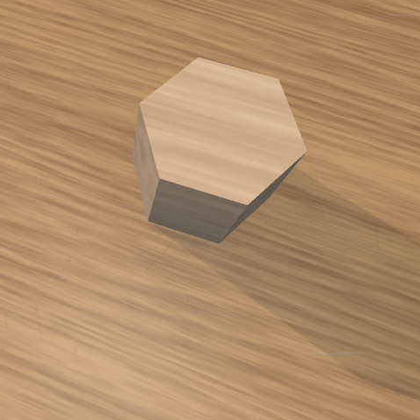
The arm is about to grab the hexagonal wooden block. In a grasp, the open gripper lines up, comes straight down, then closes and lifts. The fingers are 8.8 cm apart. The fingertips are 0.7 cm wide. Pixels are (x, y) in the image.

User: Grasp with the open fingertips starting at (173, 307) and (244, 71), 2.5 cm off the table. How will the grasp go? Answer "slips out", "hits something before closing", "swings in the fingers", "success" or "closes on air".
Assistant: success
